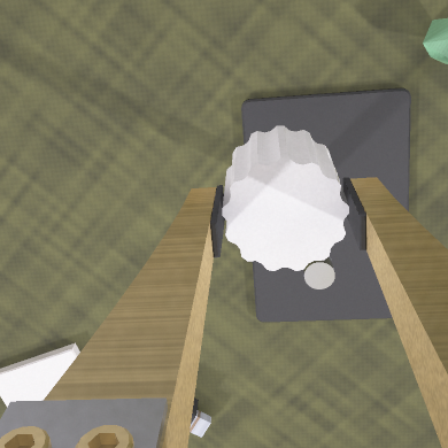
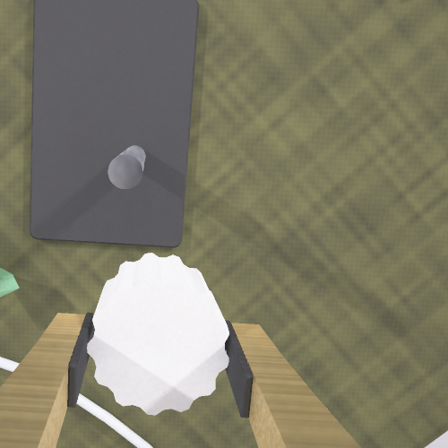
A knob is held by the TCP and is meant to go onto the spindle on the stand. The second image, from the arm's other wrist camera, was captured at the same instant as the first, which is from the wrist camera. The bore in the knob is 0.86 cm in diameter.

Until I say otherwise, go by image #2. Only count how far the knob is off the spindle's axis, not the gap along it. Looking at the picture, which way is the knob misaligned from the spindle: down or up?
Down
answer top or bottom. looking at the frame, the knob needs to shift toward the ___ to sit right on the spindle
top
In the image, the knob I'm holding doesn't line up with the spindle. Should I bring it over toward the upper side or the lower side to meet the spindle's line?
upper
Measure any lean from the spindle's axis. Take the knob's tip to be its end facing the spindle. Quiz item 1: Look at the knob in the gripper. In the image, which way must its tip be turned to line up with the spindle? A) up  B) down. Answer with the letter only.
A
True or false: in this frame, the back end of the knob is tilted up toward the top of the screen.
True
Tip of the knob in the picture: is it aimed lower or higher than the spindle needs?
lower
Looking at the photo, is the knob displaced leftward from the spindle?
No
